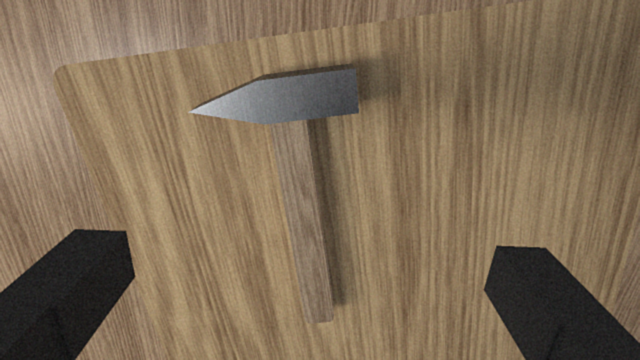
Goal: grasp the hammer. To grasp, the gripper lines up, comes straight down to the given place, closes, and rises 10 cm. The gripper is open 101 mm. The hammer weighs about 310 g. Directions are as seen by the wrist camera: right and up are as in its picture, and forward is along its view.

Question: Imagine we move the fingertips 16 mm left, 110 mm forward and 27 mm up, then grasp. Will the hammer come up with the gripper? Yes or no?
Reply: Yes

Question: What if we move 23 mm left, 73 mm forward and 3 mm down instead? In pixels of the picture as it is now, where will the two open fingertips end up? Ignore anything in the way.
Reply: [162, 229] and [370, 237]

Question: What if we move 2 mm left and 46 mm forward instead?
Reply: [184, 230] and [431, 240]
